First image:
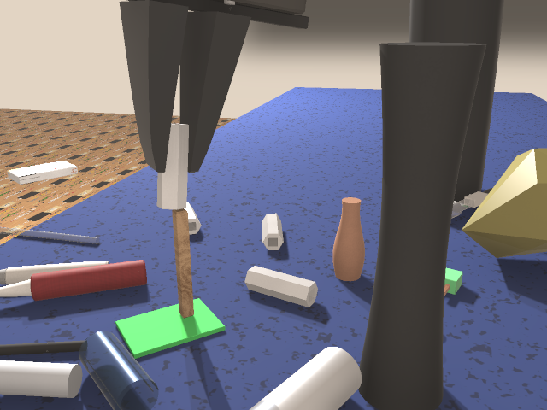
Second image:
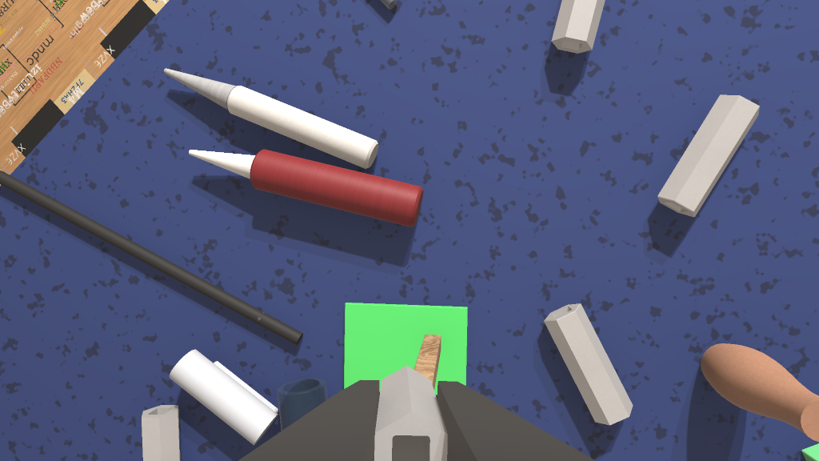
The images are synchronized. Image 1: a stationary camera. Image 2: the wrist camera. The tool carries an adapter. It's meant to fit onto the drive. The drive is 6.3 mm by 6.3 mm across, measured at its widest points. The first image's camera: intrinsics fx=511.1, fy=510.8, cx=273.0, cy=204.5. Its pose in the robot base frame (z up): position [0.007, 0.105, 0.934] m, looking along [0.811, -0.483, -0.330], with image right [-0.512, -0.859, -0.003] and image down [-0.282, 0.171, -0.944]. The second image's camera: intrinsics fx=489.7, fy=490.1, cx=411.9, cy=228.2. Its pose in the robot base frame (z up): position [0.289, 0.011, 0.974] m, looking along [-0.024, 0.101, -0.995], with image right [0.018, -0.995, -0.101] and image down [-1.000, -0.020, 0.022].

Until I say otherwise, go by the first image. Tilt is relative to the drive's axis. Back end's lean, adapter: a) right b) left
a
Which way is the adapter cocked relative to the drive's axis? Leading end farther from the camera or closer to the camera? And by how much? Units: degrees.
8° closer
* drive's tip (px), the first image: (179, 209)
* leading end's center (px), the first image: (171, 207)
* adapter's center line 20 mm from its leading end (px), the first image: (172, 167)
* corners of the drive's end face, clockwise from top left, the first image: (172, 209), (182, 207), (186, 210), (176, 212)
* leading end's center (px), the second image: (406, 394)
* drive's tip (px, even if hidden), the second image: (419, 400)
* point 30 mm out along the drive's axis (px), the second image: (406, 455)
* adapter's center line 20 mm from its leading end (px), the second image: (407, 417)
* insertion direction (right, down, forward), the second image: [0.10, -0.02, 0.99]
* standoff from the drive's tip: 1.3 mm
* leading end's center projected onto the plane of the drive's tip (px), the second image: (406, 392)
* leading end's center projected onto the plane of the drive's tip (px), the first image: (171, 209)
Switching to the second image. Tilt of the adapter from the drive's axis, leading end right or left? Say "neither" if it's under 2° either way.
left
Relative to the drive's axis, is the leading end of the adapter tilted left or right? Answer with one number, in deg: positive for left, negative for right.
6
